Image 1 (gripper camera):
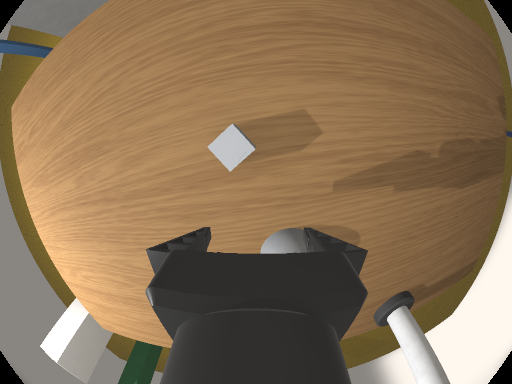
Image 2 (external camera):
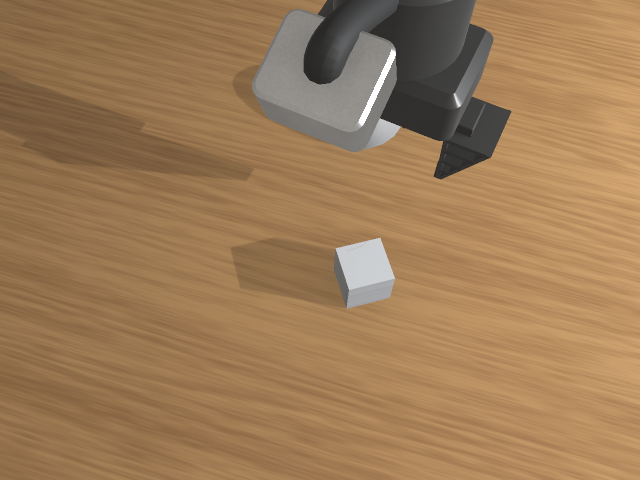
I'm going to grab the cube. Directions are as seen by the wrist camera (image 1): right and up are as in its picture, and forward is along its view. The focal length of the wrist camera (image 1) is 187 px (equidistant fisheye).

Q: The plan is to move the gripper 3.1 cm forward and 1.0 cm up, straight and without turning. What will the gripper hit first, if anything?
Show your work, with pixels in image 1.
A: Path of the gripper's tip: (257, 233) to (257, 214)
Height above the table: 4.8 cm to 1.6 cm
Nothing is in the way.
Answer: Nothing
